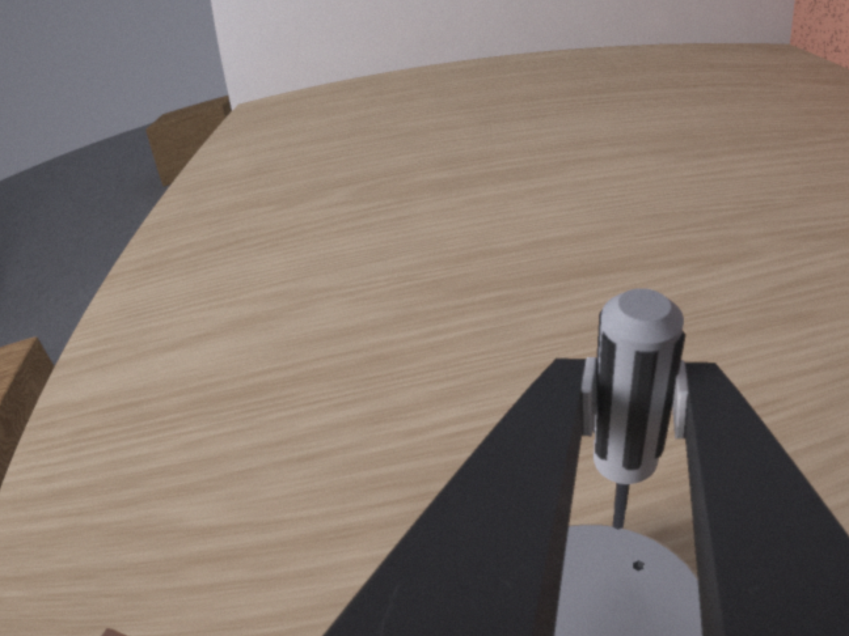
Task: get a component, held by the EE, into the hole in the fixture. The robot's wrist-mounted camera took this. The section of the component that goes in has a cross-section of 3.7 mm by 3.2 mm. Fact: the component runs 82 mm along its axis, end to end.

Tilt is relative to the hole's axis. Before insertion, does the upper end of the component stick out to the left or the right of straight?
right

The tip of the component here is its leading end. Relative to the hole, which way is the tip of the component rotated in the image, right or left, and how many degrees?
Left, 4 degrees

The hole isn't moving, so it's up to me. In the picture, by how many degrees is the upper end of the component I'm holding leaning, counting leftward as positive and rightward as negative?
-4°

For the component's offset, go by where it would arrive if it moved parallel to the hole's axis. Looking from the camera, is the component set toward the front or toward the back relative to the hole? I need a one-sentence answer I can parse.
It is set toward the back.

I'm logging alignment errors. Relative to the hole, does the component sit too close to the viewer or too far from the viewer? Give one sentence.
It sits too far from the viewer.

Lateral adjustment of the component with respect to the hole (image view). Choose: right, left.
Right
